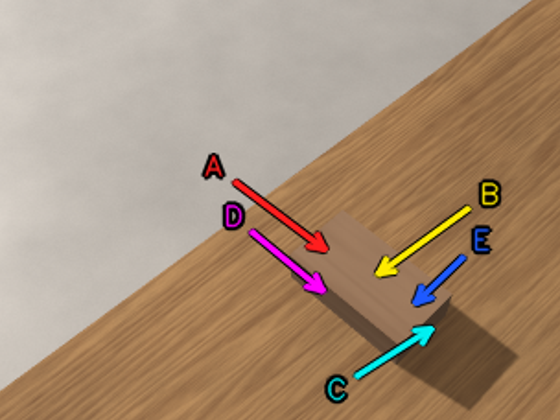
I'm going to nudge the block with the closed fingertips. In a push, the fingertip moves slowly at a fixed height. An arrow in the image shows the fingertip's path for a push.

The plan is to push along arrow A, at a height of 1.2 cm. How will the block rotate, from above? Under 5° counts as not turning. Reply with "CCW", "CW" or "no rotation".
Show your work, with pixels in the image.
The push goes from (235, 182) to (324, 249).
In the image, it goes mostly right.
The center of mass is at (368, 285). Projected to the push's height, it's at (369, 280).
The push's line passes through the center of mass.
Pushing right, through the center of mass, slides it with almost no turn.
Answer: no rotation
